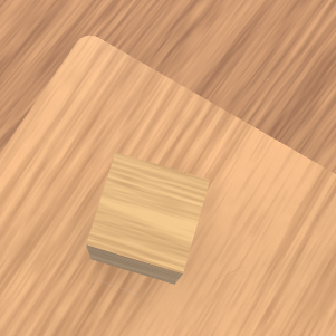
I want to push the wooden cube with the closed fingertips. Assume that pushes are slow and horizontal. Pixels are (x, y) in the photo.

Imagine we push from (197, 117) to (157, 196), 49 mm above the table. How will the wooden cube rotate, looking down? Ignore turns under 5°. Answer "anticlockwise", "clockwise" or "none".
none
